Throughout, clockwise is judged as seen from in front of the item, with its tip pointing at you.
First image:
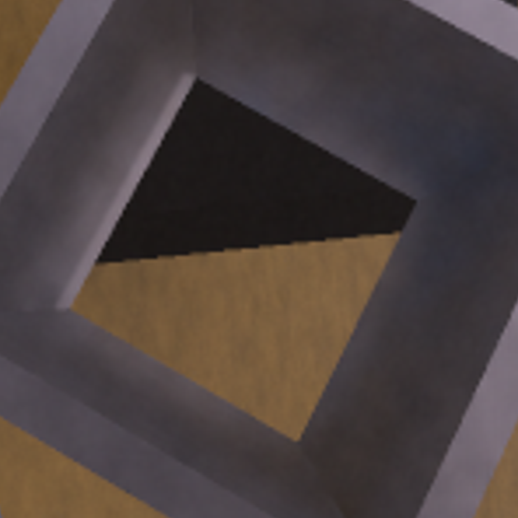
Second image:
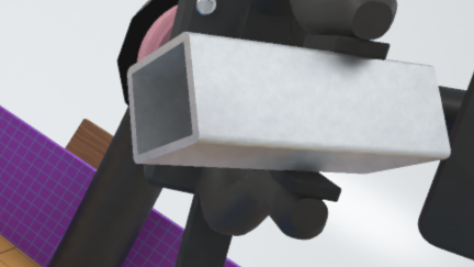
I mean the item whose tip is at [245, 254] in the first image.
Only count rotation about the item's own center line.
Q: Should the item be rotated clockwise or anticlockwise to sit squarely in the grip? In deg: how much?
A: Clockwise, 29°
